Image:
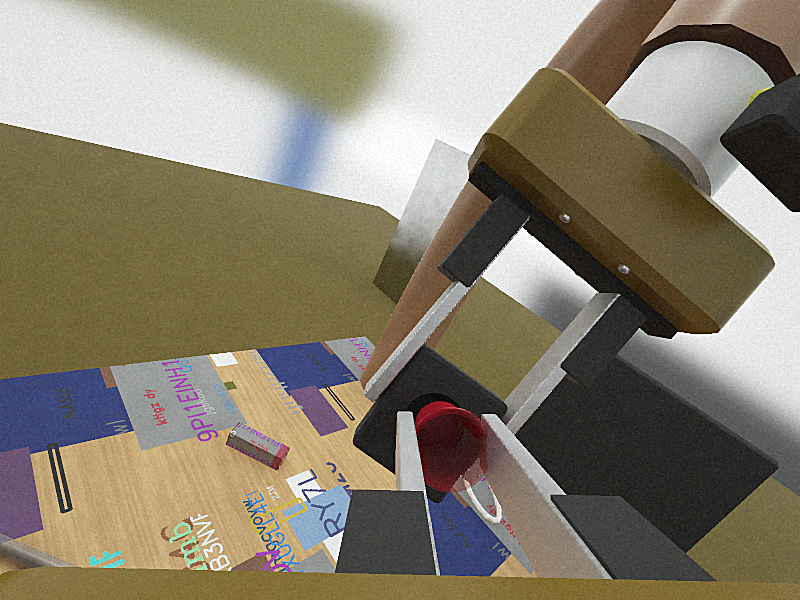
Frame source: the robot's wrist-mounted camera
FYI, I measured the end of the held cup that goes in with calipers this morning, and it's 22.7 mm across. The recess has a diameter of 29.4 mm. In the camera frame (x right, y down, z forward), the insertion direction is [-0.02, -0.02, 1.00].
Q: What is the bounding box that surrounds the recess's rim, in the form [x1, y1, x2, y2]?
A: [402, 393, 464, 455]
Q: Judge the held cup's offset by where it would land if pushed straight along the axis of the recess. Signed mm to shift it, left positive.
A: 2.4 mm
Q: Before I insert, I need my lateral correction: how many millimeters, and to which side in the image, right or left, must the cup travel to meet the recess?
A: 2.4 mm, left
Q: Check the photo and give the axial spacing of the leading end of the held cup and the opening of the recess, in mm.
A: 7.5
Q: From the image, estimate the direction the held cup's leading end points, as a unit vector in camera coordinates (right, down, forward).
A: [-0.04, 0.04, 1.00]
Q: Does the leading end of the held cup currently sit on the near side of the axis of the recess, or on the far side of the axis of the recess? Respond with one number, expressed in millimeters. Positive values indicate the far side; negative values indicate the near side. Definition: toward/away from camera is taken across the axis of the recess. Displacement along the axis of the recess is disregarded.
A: -0.6
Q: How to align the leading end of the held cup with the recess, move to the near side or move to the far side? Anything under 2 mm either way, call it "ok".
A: ok
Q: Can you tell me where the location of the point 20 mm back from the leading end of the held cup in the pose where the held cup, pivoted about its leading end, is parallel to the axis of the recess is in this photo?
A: (445,443)
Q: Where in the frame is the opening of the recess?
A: (433,424)
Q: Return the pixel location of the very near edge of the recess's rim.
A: (423,394)
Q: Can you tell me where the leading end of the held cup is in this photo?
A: (439,426)
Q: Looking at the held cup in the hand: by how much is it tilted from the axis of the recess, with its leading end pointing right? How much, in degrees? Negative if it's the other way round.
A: -2.0
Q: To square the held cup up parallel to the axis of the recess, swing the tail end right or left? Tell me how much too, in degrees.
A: 2.0° left
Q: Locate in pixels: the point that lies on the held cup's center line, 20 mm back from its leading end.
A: (446,440)
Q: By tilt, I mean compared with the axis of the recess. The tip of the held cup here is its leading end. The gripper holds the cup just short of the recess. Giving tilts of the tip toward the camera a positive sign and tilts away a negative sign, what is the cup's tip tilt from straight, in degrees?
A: -2.8°
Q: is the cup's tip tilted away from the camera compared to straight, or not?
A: yes
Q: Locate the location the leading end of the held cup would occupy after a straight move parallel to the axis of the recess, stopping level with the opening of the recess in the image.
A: (438,421)
